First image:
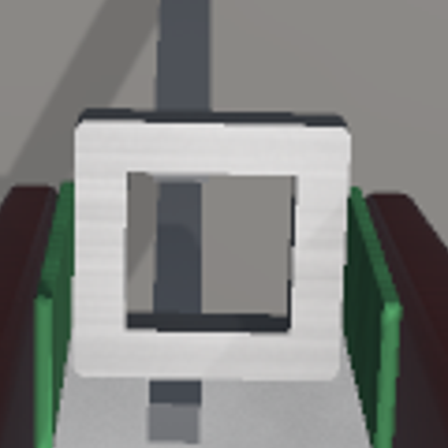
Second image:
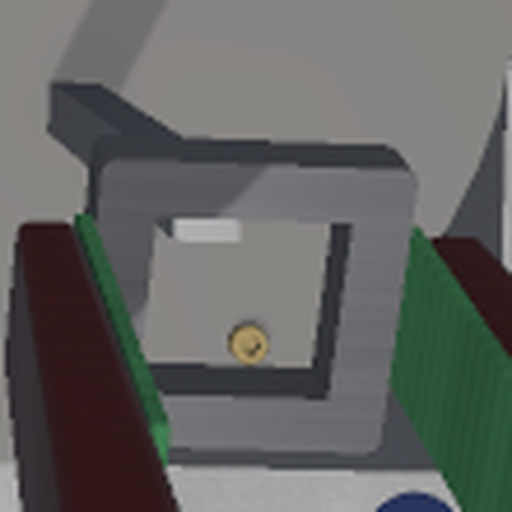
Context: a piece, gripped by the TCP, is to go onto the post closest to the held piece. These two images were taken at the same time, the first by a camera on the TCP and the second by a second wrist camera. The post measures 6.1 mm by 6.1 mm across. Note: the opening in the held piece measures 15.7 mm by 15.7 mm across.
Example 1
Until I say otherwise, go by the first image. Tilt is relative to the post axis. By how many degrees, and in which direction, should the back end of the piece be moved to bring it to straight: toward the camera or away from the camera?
17°, away from the camera

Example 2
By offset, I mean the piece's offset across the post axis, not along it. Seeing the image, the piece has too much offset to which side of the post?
The right

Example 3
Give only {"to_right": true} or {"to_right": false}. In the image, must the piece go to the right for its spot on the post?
{"to_right": false}

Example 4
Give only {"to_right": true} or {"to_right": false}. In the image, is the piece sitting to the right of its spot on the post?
{"to_right": true}

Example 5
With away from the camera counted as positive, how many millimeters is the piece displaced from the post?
-2.5 mm
